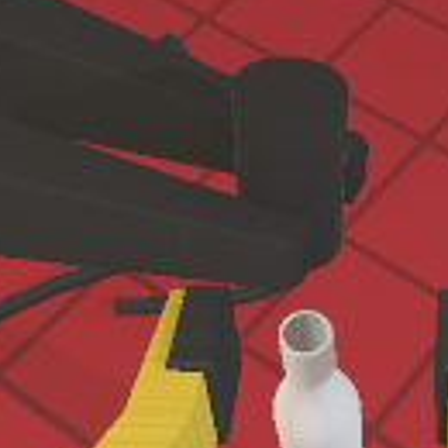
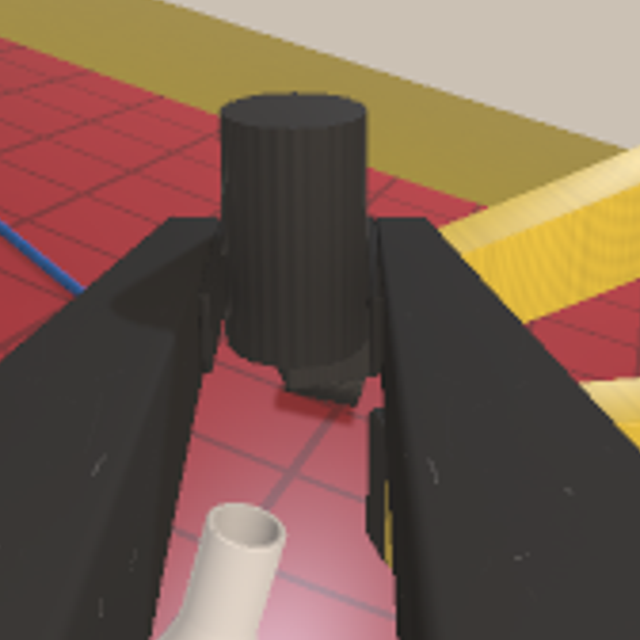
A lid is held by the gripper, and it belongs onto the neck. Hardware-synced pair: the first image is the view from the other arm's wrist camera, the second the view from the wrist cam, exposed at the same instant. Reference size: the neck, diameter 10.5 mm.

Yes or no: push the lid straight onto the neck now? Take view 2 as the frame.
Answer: No. Tilt the lid's upper end 15° right, pivoting on its lower end. Then slide it straight on.
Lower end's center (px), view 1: (290, 240)
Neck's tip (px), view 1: (305, 333)
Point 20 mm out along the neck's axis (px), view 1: (296, 273)
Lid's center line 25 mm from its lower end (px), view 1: (290, 104)
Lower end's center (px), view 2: (296, 338)
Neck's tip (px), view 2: (247, 525)
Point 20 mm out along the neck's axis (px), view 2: (285, 395)
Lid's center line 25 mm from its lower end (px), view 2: (293, 135)
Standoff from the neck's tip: 28.1 mm
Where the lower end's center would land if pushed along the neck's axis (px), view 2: (241, 526)
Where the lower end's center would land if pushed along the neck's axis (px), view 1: (304, 329)
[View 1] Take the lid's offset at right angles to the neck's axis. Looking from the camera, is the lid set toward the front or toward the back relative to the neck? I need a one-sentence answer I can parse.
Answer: It is set toward the back.
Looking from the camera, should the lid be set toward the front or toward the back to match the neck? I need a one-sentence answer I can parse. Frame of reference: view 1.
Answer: It should be set toward the front.
